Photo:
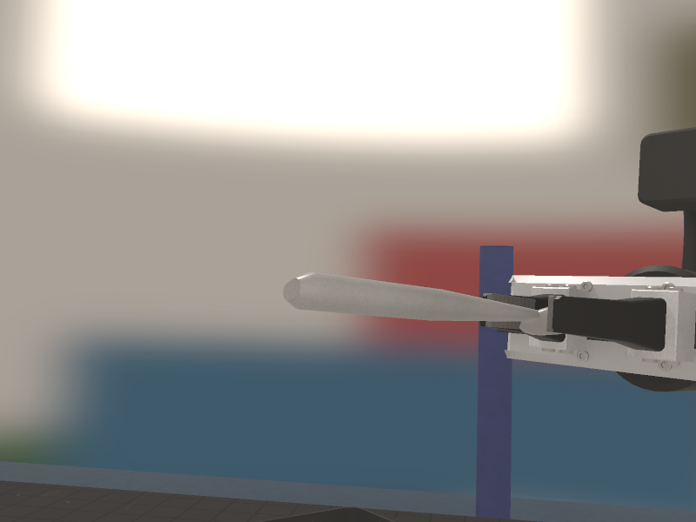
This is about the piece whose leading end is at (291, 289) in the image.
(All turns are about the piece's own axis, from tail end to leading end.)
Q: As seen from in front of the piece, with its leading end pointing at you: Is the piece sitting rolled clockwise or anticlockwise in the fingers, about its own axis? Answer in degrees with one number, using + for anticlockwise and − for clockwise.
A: +26

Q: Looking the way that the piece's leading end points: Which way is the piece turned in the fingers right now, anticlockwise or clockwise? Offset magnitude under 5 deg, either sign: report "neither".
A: Clockwise
